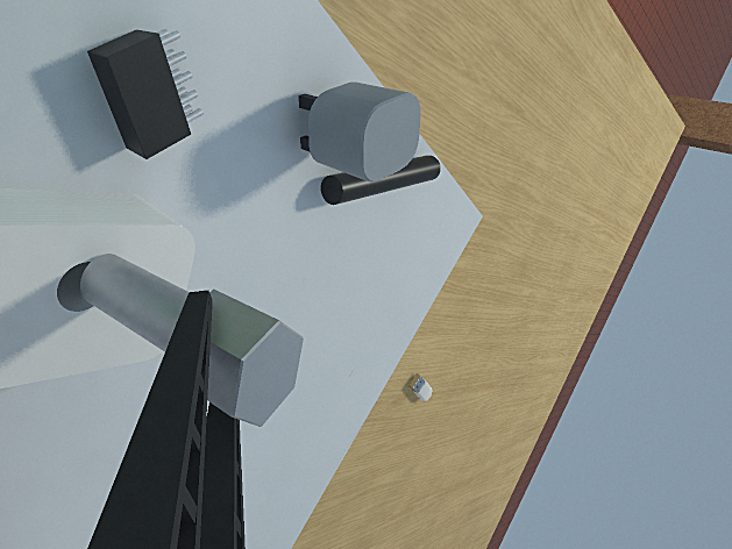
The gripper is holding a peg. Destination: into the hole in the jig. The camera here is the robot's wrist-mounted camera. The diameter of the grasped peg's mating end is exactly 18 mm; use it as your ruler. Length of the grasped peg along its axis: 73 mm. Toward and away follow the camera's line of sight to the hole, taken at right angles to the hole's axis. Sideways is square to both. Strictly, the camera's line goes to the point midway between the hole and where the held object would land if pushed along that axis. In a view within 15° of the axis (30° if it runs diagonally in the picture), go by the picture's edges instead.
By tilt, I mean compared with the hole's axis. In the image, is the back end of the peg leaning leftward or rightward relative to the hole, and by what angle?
Rightward, 10°
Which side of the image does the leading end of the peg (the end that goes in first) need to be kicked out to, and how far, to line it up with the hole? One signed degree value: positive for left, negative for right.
-10°
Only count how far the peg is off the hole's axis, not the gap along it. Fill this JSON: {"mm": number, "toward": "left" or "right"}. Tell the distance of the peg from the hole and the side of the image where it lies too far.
{"mm": 6.4, "toward": "right"}
